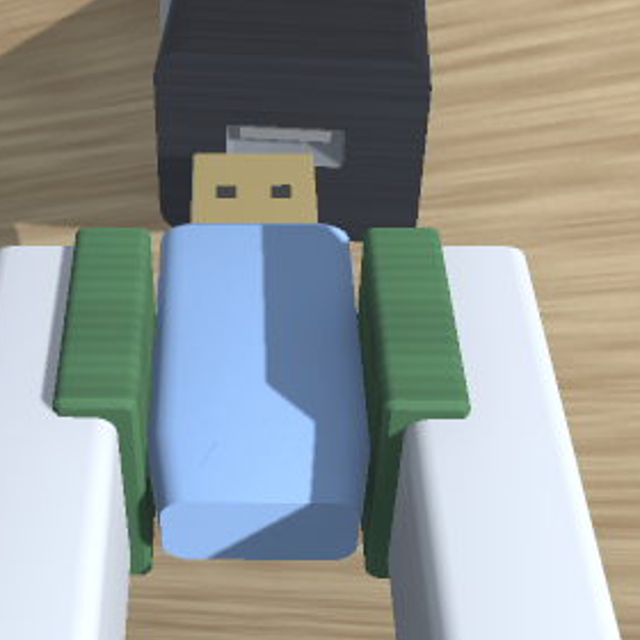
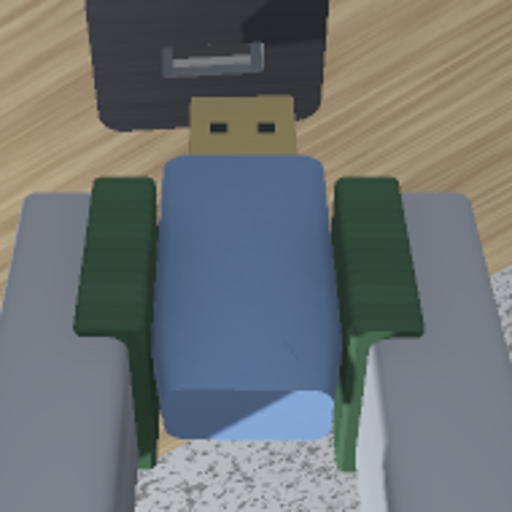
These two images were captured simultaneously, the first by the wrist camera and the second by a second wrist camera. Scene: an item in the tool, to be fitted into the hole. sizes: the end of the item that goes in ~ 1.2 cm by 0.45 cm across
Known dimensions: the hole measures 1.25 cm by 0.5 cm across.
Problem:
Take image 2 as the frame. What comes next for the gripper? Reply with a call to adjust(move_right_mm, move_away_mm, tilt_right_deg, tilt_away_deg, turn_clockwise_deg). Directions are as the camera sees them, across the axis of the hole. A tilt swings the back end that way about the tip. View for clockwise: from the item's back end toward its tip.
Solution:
adjust(-2.7, -2.3, 5, 4, 0)
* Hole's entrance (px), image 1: (284, 146)
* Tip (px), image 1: (252, 168)
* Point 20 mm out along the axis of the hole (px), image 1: (273, 277)
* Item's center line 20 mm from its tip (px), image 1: (255, 321)
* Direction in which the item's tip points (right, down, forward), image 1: [0.03, -0.62, 0.78]
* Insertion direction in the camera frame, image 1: [0.11, -0.57, 0.81]
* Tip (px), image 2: (241, 109)
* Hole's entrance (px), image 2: (212, 60)
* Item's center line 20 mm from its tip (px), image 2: (244, 237)
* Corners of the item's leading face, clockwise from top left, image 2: (190, 95), (293, 94), (291, 123), (191, 123)
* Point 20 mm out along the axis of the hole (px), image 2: (227, 185)
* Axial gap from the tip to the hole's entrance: 6.6 mm
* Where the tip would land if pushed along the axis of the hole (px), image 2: (236, 71)
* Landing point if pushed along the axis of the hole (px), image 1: (257, 129)
